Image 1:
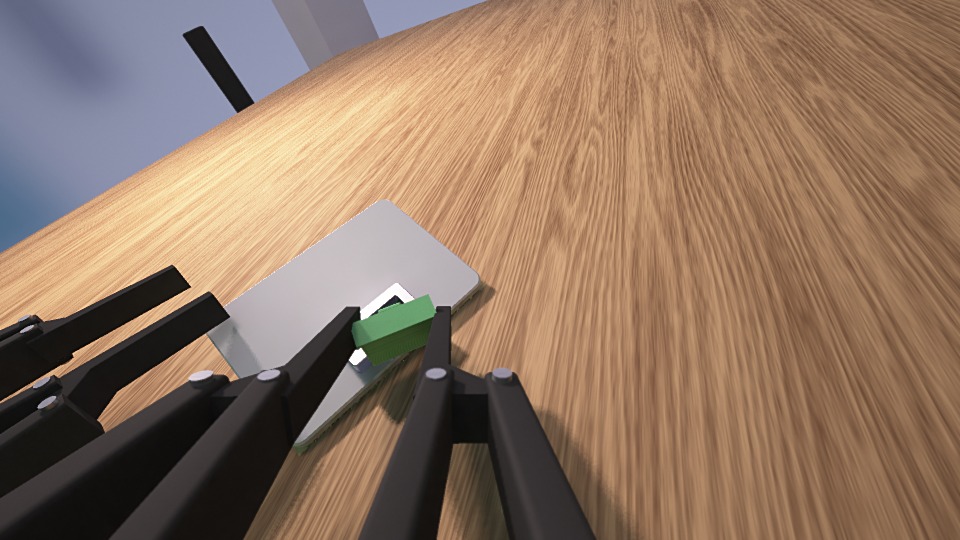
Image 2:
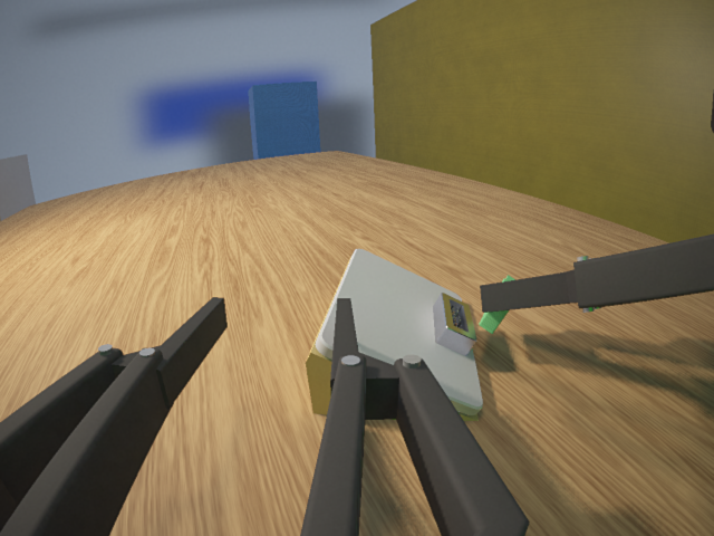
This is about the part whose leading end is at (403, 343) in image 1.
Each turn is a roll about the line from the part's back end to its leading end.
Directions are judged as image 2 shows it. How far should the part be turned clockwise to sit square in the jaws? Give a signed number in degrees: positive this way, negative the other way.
24
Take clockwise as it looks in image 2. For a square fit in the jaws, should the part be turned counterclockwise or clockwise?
Clockwise
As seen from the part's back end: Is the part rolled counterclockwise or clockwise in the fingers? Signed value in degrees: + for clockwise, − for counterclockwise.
-24
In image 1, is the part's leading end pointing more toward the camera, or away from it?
Away
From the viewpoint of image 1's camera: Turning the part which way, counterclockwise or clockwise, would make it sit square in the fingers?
Clockwise
